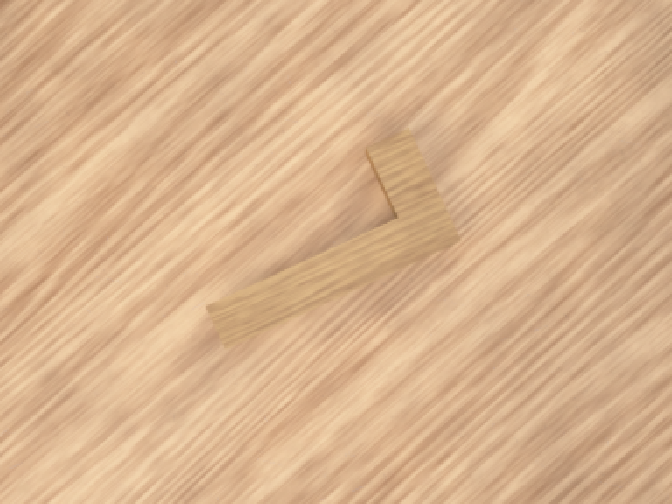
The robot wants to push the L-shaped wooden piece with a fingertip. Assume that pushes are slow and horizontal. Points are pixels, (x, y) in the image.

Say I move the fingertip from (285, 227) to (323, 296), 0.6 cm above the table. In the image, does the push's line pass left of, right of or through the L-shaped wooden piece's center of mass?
Left of it

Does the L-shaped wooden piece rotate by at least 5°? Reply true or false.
true
